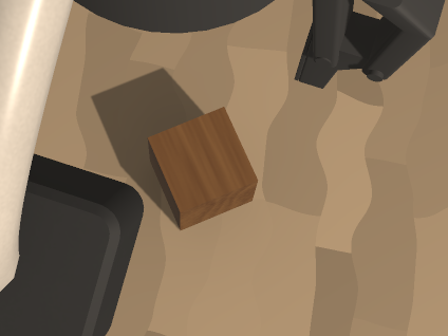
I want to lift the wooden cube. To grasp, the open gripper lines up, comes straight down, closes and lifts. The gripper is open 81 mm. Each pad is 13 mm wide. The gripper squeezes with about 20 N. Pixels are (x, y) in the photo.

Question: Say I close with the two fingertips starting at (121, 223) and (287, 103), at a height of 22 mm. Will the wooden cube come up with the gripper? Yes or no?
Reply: Yes
